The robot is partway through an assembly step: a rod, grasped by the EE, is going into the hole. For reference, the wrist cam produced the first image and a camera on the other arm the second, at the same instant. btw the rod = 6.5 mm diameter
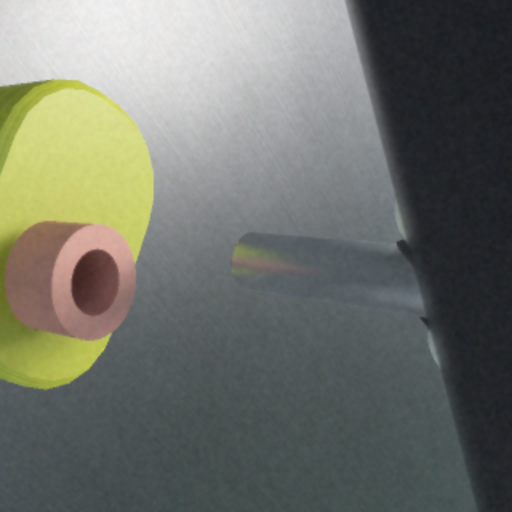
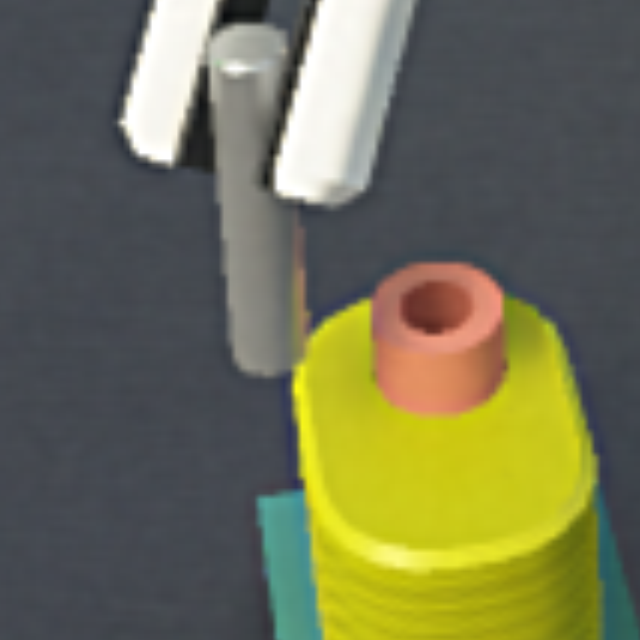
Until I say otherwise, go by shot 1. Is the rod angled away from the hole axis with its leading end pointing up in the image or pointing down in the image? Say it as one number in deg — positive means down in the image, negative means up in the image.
-1.1
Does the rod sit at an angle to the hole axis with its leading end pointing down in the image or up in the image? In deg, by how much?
1.1° up
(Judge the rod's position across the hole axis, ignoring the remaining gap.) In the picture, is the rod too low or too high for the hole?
It's too high in the picture.
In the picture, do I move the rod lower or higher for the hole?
Move it lower in the picture.
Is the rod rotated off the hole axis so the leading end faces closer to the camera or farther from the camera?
farther
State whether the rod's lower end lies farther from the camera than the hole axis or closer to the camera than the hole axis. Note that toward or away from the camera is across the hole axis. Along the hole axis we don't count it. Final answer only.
farther
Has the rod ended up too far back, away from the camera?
Yes
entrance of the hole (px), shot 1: (95, 282)
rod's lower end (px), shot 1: (248, 260)
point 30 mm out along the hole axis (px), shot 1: (375, 322)
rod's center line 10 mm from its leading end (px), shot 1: (328, 270)
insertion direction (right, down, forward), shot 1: [-0.66, -0.05, 0.75]
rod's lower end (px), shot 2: (271, 351)
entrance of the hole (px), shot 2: (436, 307)
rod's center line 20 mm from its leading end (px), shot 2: (256, 163)
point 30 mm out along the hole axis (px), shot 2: (415, 38)
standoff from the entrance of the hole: 6.0 mm
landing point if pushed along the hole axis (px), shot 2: (277, 404)
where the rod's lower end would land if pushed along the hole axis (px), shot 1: (205, 256)
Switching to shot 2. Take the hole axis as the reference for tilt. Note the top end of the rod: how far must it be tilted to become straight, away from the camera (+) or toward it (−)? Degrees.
-1.8°
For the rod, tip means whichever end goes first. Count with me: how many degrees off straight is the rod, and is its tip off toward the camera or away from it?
1.8 degrees, toward the camera.
